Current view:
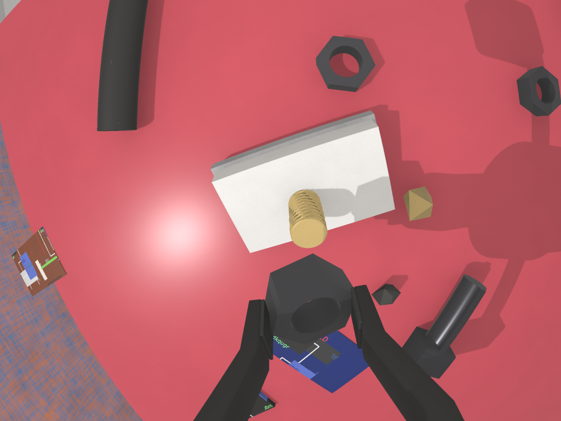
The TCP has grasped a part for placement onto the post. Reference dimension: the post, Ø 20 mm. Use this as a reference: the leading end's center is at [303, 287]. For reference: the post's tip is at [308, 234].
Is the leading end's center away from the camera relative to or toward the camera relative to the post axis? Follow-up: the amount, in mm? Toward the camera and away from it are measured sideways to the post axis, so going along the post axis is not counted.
0 mm
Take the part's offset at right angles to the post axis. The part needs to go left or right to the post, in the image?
Right
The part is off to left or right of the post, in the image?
Left
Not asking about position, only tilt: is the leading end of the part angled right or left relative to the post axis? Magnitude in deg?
Left, 14°
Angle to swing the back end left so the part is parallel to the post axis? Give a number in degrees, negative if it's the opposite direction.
+14
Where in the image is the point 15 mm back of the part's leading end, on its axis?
[314, 312]
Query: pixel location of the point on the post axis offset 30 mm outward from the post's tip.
[314, 275]
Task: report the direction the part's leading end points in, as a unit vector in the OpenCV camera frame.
[-0.24, -0.48, 0.84]
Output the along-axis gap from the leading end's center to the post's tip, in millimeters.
36 mm
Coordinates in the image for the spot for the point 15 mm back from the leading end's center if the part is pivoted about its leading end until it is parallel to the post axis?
[305, 314]
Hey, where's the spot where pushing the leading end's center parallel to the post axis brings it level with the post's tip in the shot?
[298, 236]
